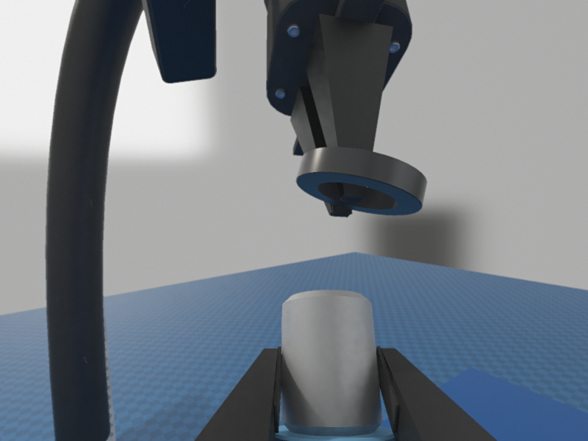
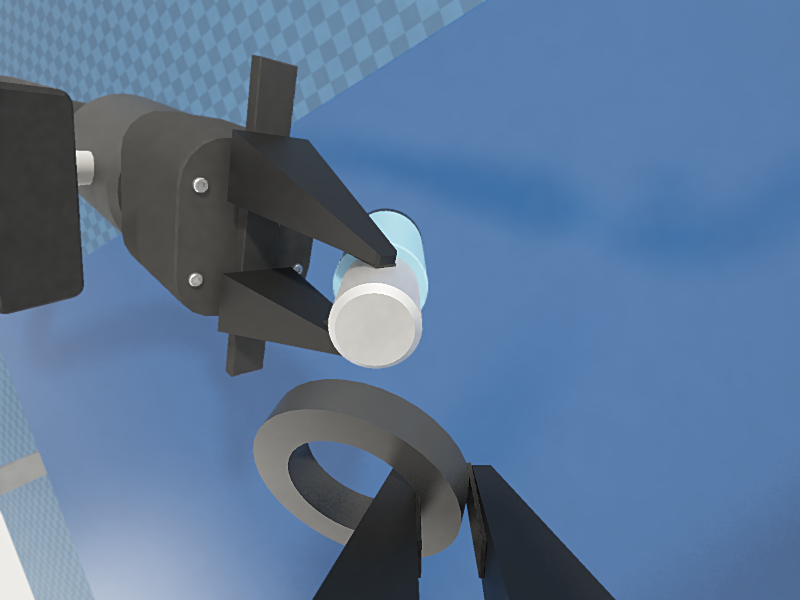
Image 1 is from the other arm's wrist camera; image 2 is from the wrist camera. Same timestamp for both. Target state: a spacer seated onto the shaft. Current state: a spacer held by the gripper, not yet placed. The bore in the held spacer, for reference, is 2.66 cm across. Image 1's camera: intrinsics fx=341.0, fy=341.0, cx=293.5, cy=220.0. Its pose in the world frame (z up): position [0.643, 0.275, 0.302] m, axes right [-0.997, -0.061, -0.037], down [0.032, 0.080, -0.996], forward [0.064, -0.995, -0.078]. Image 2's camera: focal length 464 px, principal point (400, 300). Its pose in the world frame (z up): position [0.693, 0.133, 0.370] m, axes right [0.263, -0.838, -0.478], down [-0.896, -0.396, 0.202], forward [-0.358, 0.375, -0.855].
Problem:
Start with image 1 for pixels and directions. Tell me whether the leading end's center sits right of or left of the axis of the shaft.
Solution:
right
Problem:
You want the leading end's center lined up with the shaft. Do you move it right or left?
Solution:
left
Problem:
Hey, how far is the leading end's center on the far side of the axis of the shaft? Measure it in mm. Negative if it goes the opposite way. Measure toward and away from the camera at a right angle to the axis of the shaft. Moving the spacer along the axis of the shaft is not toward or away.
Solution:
4
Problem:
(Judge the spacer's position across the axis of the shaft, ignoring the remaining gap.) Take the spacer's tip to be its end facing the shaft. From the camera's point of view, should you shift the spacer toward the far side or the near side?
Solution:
The near side
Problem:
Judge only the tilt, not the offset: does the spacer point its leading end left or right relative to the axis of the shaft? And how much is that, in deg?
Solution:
left, 17°
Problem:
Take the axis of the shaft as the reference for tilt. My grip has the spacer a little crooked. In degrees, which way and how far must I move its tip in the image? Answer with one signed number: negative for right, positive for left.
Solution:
-17°
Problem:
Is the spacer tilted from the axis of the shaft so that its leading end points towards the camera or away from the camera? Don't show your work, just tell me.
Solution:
away
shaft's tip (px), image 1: (326, 298)
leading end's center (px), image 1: (356, 196)
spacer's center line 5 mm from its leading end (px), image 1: (359, 182)
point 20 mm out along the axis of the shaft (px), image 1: (323, 233)
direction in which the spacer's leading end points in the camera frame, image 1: [-0.25, 0.96, -0.15]
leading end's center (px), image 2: (367, 457)
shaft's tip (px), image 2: (374, 330)
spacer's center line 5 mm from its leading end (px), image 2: (357, 478)
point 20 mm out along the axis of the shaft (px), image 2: (369, 370)
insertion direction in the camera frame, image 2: [0.01, -0.37, 0.93]
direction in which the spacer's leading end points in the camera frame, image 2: [0.31, -0.53, 0.79]
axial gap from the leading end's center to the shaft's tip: 34 mm
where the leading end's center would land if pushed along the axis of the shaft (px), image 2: (376, 370)
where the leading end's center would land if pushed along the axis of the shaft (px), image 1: (365, 300)
